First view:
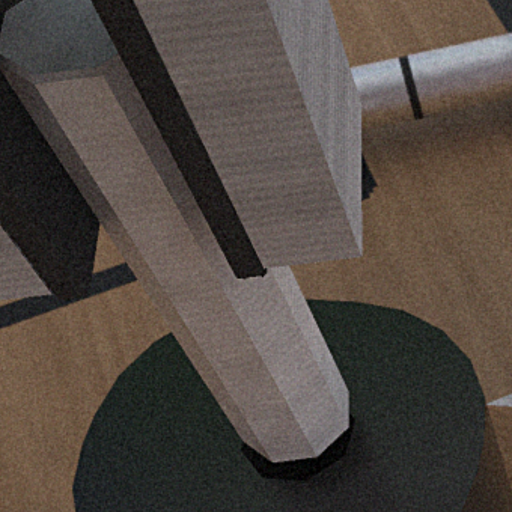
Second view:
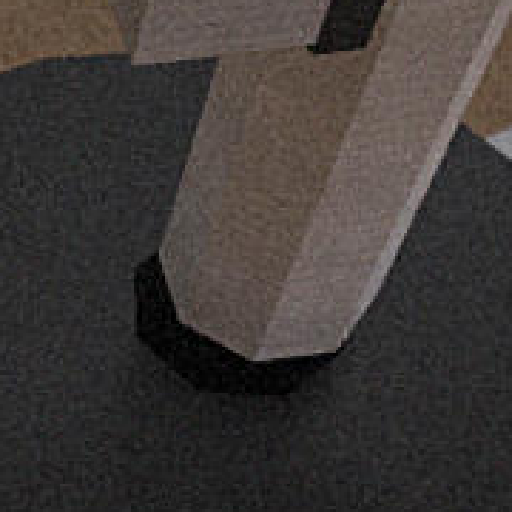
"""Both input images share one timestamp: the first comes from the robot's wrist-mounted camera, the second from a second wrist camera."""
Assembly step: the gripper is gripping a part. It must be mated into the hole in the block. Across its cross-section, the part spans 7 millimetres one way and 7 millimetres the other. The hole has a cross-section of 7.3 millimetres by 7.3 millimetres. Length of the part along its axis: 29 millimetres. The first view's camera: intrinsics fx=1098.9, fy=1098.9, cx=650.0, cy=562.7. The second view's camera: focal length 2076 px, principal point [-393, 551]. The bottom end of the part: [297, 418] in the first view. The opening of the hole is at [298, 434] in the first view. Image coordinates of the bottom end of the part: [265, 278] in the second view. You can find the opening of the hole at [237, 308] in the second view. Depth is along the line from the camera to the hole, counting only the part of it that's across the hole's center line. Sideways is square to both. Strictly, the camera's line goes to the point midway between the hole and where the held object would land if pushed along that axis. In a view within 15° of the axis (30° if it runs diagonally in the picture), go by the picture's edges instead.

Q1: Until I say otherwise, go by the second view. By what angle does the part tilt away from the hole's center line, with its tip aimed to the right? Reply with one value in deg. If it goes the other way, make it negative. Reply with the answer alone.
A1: 0
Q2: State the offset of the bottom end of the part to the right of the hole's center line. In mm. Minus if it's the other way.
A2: 1
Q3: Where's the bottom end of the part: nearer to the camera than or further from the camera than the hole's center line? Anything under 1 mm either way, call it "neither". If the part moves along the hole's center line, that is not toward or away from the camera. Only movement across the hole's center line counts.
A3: neither
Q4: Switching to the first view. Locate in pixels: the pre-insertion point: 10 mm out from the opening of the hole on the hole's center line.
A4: [244, 338]
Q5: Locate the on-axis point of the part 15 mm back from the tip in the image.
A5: [207, 257]
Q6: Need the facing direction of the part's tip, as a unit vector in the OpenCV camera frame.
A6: [0.05, 0.47, 0.88]
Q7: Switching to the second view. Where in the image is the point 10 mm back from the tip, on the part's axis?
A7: [339, 89]
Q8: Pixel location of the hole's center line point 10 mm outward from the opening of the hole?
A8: [308, 128]
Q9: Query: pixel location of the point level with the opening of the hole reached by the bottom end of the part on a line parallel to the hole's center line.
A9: [253, 307]
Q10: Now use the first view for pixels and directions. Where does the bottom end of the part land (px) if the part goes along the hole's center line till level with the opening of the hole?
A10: [306, 434]
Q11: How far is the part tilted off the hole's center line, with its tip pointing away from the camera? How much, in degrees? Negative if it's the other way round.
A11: 0
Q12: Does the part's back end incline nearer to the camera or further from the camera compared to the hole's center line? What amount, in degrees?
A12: 0°
